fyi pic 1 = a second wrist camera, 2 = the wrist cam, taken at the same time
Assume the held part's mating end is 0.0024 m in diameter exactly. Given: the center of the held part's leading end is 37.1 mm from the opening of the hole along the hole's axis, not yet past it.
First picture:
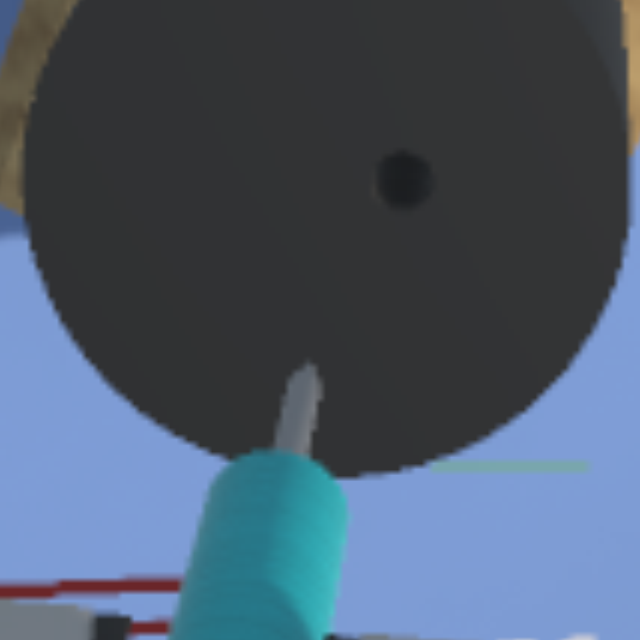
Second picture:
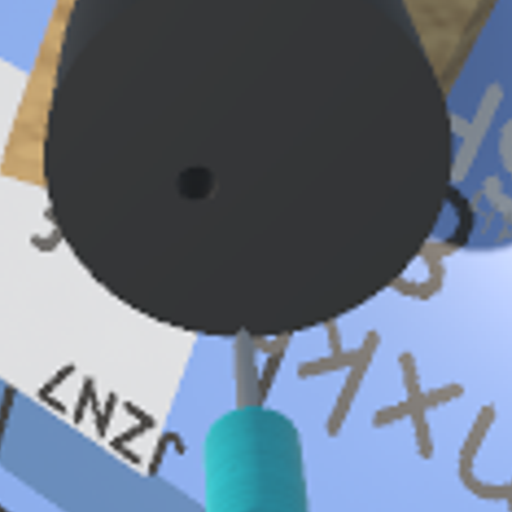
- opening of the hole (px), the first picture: (401, 181)
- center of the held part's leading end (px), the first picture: (309, 365)
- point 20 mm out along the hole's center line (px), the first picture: (385, 276)
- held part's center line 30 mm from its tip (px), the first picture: (263, 575)
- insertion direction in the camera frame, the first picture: [0.13, -0.62, 0.78]
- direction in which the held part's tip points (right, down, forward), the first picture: [0.13, -0.62, 0.78]
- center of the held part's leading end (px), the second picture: (242, 329)
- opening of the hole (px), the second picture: (197, 184)
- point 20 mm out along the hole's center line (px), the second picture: (199, 255)
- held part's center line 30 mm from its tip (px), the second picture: (256, 494)
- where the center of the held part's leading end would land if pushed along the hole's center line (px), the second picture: (230, 184)
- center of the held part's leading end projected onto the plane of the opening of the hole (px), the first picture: (350, 175)
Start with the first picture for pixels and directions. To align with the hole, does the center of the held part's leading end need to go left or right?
right
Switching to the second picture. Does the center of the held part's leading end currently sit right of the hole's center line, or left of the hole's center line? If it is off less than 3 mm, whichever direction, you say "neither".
right
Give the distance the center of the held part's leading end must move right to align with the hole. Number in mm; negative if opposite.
-4.4
